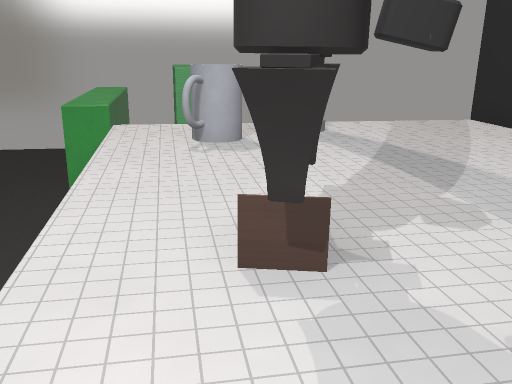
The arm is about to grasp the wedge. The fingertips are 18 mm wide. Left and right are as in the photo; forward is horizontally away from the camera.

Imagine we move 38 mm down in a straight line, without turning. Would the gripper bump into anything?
Yes.
